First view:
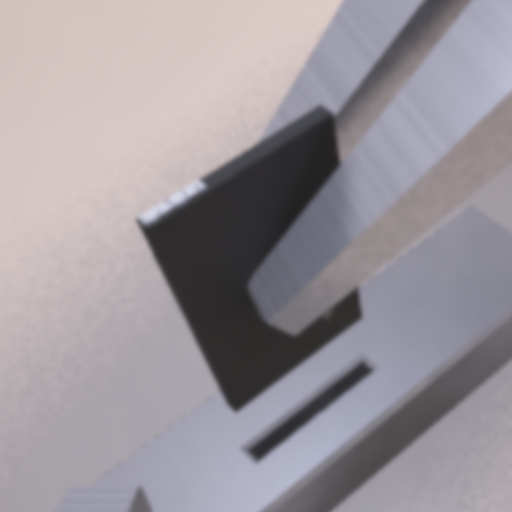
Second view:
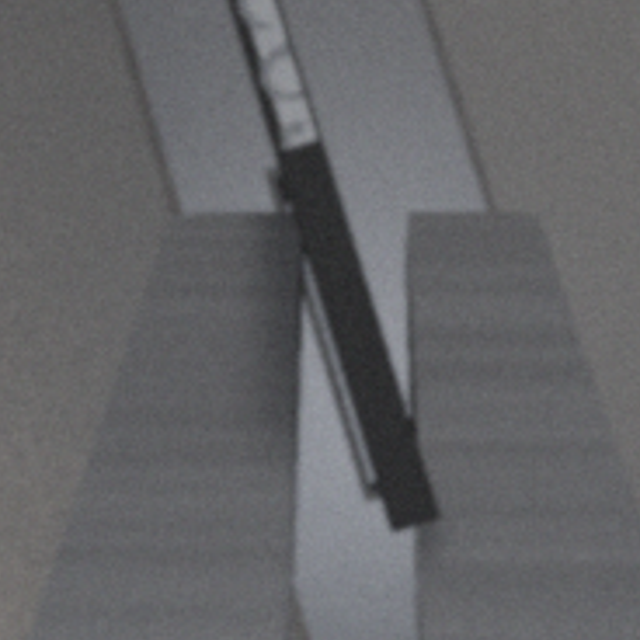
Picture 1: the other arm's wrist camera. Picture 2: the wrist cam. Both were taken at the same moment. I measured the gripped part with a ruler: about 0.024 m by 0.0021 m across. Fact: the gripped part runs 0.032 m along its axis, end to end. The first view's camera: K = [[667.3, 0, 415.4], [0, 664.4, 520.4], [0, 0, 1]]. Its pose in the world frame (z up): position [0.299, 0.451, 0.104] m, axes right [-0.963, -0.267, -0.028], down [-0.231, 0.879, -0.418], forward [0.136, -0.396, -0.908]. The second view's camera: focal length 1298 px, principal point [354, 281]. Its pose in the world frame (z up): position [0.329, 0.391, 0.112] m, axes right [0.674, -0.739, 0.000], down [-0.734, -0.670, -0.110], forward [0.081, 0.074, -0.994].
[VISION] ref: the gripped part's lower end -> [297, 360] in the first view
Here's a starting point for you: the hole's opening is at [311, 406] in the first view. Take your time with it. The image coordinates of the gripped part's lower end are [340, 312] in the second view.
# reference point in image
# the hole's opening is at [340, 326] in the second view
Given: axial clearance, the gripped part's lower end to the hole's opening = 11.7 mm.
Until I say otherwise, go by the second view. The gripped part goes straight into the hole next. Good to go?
Yes. It's lined up and straight, so guide it straight in.

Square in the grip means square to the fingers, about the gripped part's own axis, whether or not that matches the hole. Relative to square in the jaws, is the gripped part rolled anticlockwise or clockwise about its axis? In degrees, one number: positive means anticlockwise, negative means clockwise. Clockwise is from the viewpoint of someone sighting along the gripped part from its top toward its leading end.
17
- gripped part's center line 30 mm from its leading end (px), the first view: [243, 179]
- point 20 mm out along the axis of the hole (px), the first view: [285, 321]
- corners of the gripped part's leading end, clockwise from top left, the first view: [227, 405], [353, 311], [363, 318], [236, 414]
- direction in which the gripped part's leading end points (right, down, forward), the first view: [0.03, 0.42, 0.91]
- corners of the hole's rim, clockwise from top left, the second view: [275, 176], [310, 165], [408, 479], [371, 491]
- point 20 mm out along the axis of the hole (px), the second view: [337, 300]
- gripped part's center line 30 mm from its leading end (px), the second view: [330, 251]
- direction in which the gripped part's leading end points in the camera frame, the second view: [0.00, 0.11, 0.99]
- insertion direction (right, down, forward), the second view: [0.00, 0.11, 0.99]
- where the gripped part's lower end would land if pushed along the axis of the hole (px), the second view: [341, 325]
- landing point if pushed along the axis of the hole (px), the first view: [310, 406]
